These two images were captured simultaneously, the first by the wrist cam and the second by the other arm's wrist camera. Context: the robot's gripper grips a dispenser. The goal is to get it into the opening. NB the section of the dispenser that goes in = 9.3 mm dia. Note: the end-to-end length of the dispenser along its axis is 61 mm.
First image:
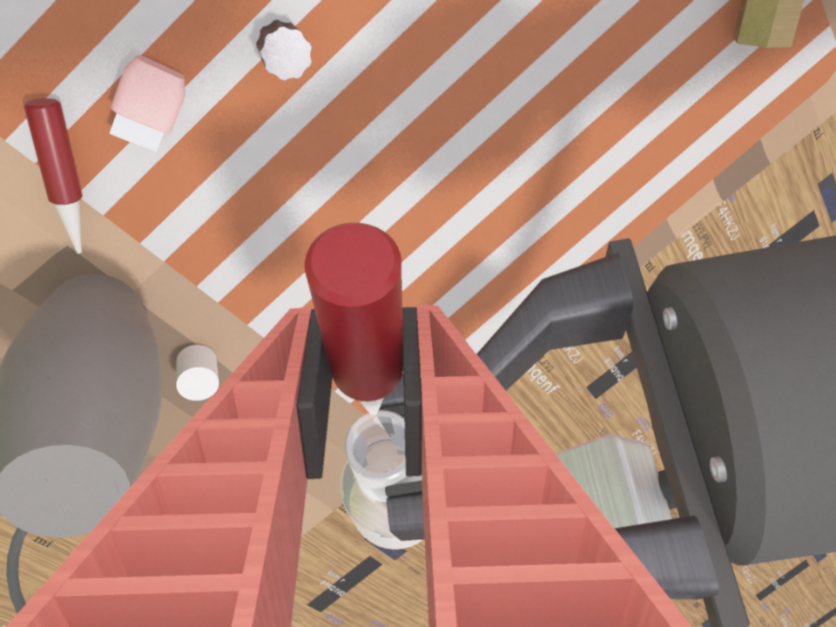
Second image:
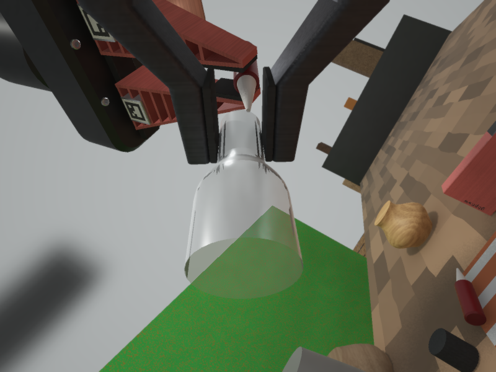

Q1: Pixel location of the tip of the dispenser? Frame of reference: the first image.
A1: (373, 410)
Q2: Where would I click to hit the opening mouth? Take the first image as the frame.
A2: (380, 444)
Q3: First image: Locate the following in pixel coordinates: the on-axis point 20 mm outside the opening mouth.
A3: (372, 416)
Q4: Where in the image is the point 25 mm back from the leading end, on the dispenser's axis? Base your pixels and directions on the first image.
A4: (367, 365)
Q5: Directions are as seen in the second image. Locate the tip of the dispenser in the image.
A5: (248, 110)
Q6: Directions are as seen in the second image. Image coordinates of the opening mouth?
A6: (240, 127)
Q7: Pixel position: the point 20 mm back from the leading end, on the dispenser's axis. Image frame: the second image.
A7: (246, 87)
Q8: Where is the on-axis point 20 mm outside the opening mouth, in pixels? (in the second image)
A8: (239, 102)
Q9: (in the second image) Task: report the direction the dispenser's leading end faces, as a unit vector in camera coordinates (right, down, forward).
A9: [0.04, 0.73, -0.69]
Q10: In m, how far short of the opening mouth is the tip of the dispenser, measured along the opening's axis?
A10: 0.013 m
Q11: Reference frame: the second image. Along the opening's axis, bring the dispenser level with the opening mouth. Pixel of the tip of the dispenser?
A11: (249, 127)
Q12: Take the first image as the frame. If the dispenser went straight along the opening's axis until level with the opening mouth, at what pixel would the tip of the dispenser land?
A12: (378, 428)
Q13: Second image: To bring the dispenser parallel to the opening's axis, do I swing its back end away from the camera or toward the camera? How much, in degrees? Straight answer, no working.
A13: Away, 2°
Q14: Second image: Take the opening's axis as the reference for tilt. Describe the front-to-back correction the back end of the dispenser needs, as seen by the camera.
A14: Leaning away from the camera
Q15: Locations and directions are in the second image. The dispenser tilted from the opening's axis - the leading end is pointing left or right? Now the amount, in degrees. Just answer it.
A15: 0°
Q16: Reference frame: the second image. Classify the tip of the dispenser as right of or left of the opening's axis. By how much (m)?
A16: Right, 0.004 m
